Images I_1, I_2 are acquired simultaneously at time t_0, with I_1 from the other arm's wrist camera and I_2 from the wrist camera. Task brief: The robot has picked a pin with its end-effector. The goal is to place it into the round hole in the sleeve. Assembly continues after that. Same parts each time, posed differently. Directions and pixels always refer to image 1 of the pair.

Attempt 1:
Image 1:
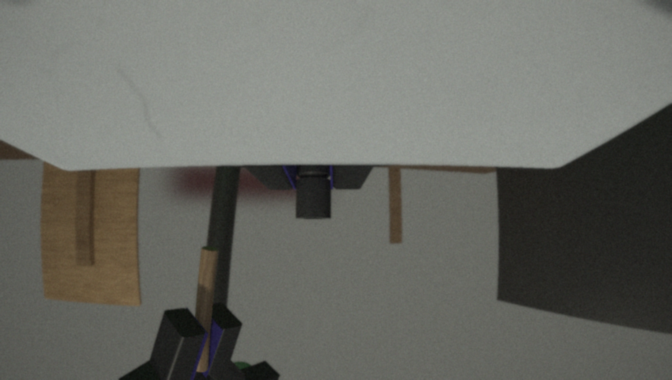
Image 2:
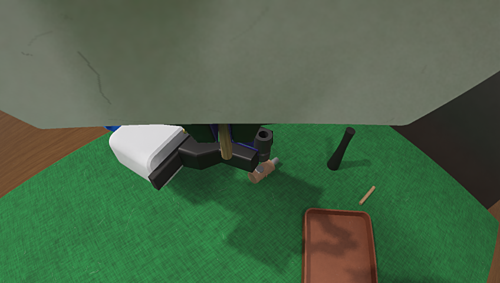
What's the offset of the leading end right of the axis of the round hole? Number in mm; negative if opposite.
-34.7
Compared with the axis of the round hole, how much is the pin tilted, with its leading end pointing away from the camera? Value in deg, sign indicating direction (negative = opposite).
-9
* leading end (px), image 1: (210, 247)
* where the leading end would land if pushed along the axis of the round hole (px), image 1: (210, 216)
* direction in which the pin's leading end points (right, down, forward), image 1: [0.17, -0.99, 0.02]

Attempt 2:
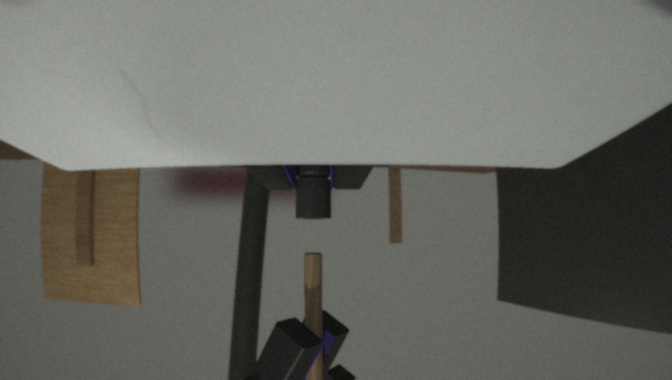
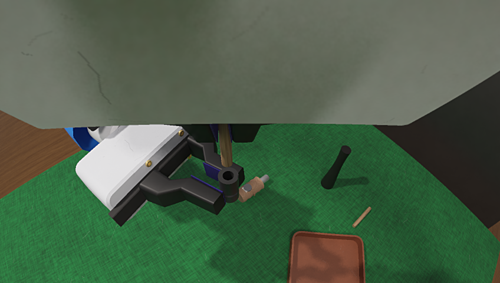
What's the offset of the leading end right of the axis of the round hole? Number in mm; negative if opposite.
0.0
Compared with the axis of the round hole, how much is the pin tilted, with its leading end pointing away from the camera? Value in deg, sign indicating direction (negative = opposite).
0
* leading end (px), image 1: (313, 252)
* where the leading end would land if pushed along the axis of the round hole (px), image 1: (313, 218)
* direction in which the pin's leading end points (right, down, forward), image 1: [0.00, -0.99, 0.13]

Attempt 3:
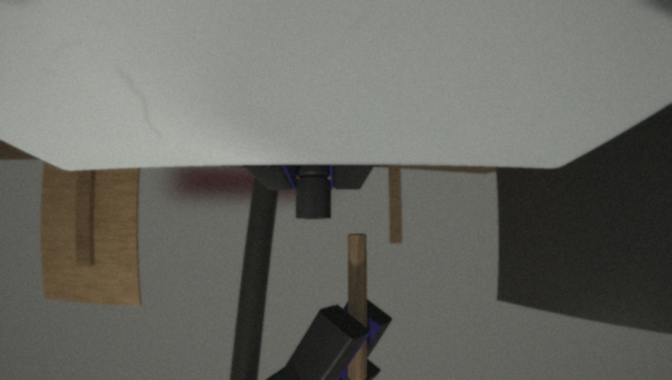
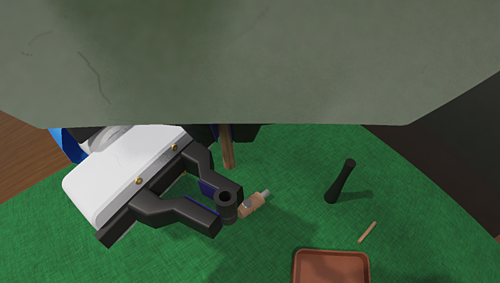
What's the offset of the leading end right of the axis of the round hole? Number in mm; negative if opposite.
+14.2
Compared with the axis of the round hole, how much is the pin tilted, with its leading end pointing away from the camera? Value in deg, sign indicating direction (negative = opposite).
+3
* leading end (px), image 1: (357, 234)
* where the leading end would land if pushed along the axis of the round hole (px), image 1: (357, 217)
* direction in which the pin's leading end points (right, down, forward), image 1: [0.00, -0.98, 0.19]

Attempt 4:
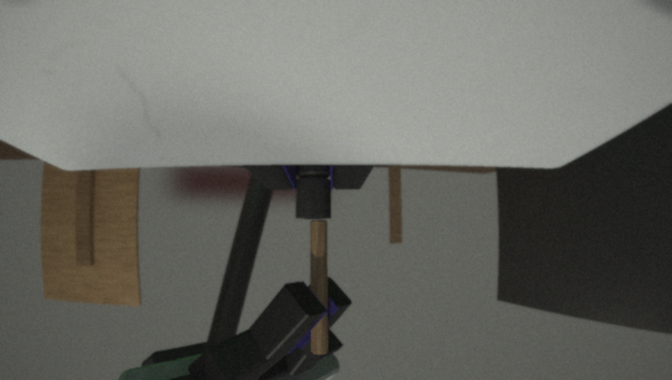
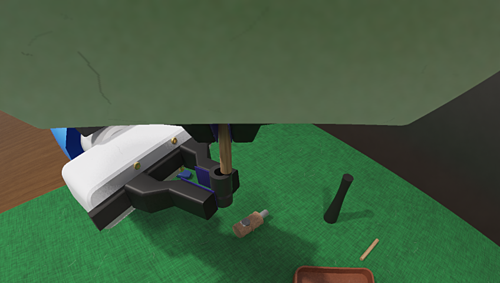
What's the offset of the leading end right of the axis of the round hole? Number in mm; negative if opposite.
+1.8
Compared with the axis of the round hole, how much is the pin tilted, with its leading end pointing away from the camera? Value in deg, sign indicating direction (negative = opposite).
0
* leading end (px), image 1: (318, 220)
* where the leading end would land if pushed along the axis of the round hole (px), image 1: (318, 218)
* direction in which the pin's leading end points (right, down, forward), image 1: [0.00, -0.99, 0.13]
